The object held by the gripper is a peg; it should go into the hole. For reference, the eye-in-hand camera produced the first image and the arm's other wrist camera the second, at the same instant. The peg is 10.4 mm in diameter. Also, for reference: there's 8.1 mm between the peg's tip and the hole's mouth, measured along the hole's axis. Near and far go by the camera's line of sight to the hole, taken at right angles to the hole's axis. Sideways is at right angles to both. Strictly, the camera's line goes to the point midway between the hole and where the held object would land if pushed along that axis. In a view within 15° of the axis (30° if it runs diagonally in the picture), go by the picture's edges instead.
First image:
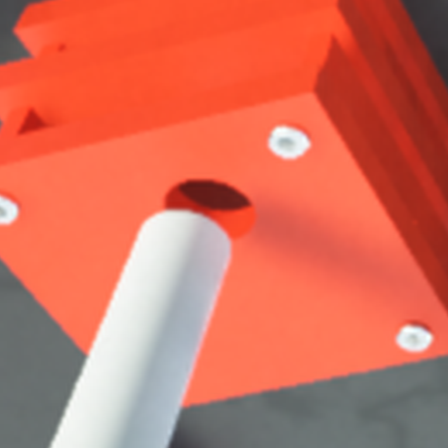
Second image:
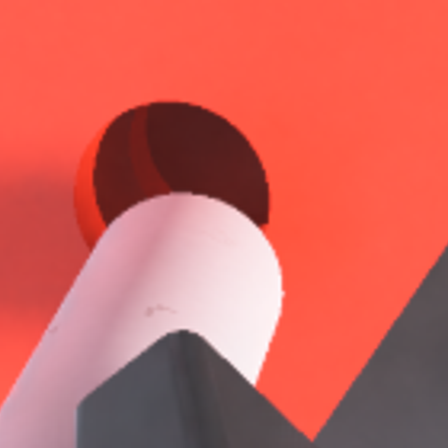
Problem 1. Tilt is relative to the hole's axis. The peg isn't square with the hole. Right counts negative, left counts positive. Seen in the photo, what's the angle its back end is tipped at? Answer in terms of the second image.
-3°

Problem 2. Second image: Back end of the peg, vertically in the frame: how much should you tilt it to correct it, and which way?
3°, up

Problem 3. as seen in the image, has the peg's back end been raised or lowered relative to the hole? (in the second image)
it's been lowered.

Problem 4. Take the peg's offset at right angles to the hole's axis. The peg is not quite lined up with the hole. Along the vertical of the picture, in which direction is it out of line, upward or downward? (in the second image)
Downward

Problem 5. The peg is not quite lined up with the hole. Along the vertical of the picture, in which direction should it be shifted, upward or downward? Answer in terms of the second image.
Upward

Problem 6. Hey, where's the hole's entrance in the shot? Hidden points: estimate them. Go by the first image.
(209, 210)

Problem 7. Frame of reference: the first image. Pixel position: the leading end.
(187, 239)

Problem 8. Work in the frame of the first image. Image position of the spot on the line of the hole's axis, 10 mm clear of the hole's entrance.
(189, 272)

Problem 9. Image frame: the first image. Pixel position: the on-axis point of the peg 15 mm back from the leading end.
(151, 335)

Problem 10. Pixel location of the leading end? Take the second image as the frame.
(186, 284)

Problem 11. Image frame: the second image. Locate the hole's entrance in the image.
(171, 200)

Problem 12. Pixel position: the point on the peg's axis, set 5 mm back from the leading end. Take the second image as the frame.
(173, 312)

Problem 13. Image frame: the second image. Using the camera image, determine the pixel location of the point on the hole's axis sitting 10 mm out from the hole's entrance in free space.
(135, 240)

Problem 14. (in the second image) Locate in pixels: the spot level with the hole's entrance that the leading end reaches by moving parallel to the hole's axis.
(212, 250)

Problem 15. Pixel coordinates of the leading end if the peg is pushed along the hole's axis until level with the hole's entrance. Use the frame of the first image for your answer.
(204, 189)
